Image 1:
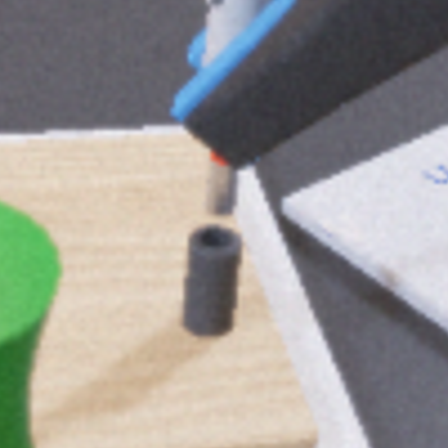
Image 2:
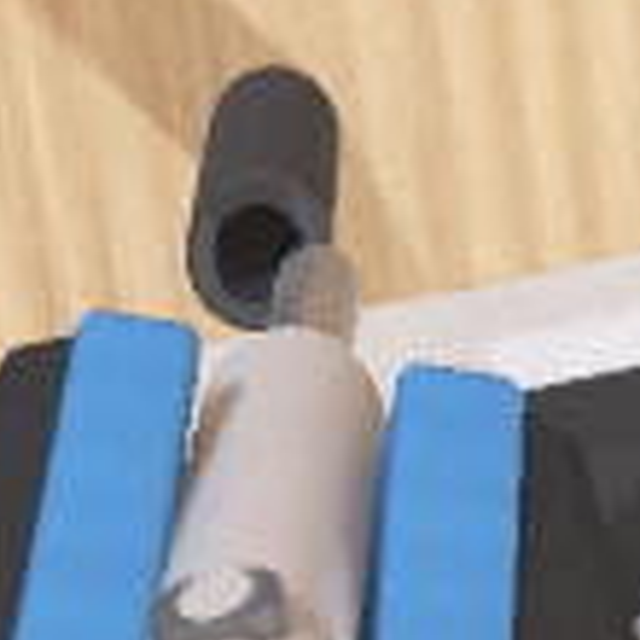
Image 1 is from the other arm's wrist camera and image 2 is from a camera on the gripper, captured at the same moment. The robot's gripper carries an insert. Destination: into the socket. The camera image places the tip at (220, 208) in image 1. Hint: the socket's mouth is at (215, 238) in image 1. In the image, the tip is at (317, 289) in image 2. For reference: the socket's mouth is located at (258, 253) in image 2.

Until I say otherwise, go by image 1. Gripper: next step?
Swing the insert's back end 3° farther from the camera, pivoting on its tip. Shift the insert 3.1 mm closer to the camera. Then guide it straight in.
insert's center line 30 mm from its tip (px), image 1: (239, 20)
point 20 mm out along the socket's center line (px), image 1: (227, 114)
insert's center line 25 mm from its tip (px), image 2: (264, 580)
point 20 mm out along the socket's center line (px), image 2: (230, 462)
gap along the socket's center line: 2.9 mm
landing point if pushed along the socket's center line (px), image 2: (319, 263)
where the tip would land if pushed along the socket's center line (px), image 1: (218, 225)
